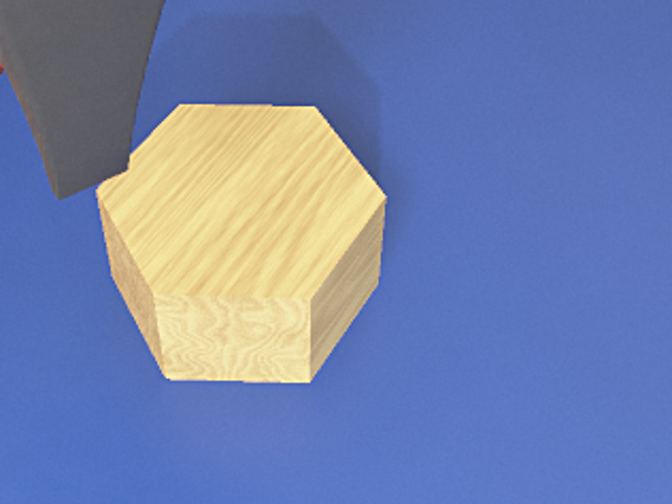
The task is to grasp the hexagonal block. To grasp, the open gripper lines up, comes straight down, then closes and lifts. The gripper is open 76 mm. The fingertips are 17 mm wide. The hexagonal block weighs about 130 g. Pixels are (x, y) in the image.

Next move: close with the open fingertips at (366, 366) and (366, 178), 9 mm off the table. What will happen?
It slips out as the fingers close.
